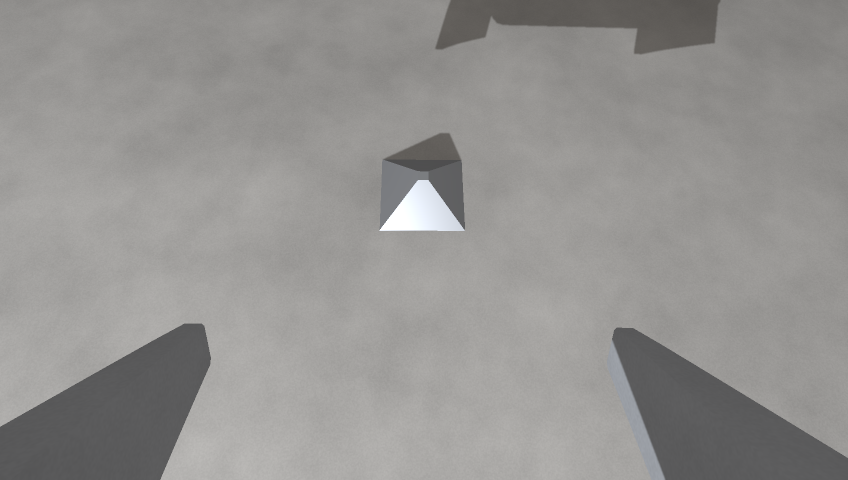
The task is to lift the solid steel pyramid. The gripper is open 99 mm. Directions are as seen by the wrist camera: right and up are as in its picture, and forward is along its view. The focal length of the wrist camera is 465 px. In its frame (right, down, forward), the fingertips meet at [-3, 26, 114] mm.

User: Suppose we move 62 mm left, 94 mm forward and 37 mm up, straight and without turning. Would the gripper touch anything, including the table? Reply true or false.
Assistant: false
